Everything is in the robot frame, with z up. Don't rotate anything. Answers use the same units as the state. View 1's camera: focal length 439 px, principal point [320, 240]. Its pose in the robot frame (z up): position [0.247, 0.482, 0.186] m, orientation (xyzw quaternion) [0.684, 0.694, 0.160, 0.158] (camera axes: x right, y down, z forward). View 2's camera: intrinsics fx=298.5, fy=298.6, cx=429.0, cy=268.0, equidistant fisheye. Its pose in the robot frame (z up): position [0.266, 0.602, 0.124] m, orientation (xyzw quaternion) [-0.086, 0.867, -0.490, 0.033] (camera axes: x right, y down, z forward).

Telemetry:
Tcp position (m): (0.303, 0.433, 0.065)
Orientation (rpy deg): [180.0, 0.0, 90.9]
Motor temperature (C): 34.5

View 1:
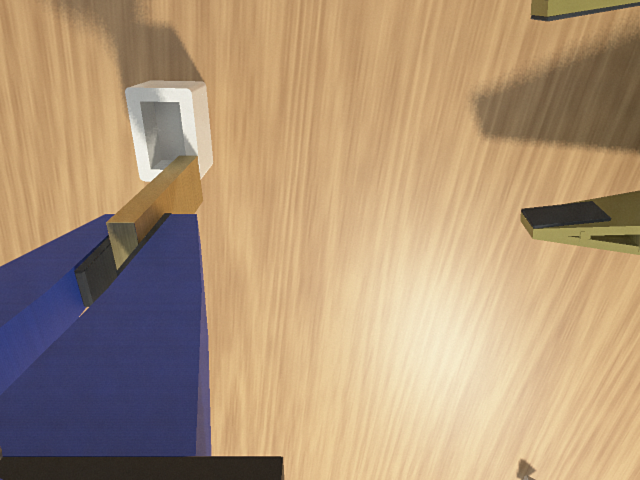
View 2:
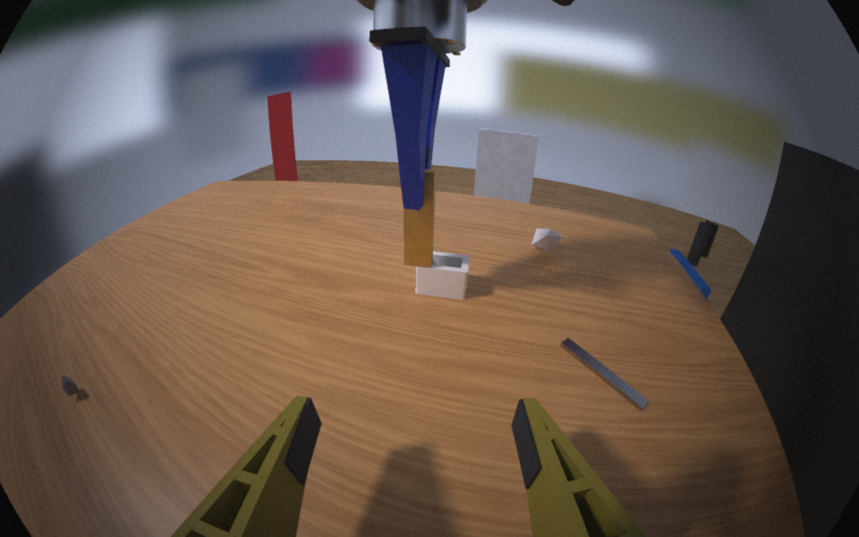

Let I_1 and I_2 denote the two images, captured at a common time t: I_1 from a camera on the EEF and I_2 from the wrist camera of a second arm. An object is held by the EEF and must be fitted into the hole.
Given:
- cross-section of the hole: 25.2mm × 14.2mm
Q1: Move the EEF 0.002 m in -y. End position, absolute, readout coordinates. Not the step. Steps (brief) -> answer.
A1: Now at (0.303, 0.433, 0.065)
Move by (0.000, -0.002, 0.000)
x: 0.303 + 0.000 = 0.303
y: 0.433 - 0.002 = 0.431
z: 0.065 + 0.000 = 0.065
So: (0.303, 0.431, 0.065)
